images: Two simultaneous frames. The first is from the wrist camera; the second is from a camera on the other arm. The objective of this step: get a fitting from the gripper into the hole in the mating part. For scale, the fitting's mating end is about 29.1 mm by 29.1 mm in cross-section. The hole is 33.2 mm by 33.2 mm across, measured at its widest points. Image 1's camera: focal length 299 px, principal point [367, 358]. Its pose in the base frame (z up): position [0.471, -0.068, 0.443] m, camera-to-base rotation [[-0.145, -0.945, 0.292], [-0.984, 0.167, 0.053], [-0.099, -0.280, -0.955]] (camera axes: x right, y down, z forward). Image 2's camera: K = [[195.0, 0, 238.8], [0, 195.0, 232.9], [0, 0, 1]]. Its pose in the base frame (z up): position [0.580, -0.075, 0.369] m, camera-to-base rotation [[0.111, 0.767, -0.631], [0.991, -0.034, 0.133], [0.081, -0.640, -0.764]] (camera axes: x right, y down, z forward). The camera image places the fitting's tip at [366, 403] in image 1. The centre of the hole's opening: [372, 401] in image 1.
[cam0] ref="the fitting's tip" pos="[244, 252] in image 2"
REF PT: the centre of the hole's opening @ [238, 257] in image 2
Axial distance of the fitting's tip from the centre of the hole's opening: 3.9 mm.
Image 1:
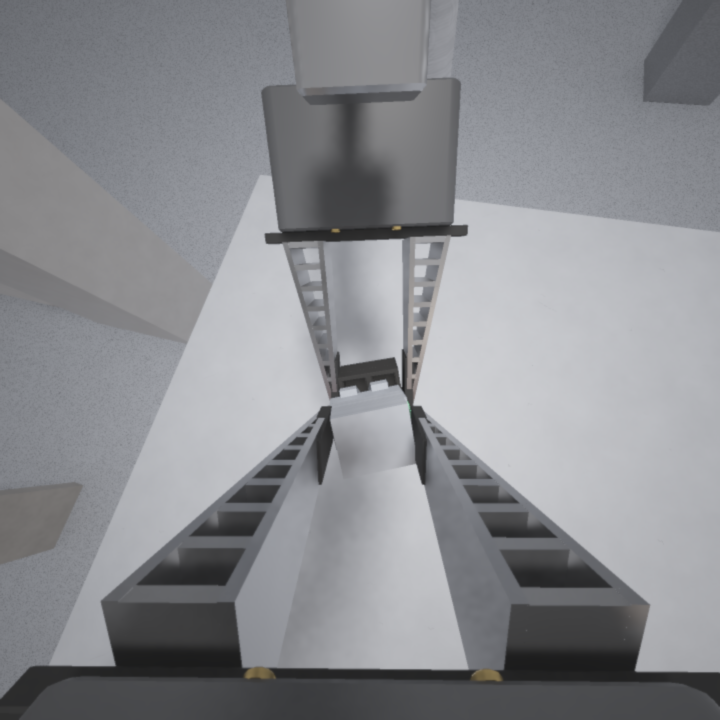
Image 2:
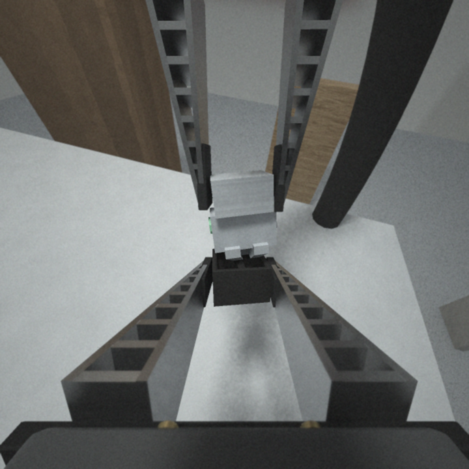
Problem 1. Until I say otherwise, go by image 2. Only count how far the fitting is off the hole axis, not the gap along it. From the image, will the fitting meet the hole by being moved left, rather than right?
Yes
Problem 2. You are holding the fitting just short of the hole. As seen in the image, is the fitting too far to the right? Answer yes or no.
Yes
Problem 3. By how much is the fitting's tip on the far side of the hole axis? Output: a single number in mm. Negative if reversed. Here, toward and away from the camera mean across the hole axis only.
0
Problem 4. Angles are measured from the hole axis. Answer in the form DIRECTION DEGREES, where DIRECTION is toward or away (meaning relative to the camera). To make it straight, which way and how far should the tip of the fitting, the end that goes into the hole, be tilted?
toward 6
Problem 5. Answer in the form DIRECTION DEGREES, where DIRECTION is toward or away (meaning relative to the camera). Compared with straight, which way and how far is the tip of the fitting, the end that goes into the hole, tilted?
away 6
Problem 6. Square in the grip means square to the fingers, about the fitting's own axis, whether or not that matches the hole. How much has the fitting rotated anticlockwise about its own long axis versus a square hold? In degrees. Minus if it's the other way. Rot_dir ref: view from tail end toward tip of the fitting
10
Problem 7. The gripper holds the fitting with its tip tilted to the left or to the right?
The tip is tilted to the right.
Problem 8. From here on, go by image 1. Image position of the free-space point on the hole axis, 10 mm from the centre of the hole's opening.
[373, 408]
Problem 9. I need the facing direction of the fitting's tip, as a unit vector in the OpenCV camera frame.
[-0.07, -0.17, 0.98]
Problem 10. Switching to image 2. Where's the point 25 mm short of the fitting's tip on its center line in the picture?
[242, 221]
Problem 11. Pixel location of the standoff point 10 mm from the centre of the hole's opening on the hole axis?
[239, 244]
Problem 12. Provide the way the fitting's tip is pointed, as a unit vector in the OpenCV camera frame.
[0.07, 0.91, 0.40]
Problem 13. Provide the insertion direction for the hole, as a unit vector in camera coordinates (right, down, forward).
[-0.01, 0.95, 0.30]
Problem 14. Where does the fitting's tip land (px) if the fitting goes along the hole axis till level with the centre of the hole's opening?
[244, 257]
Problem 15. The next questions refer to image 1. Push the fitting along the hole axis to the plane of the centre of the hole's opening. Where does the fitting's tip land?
[366, 401]
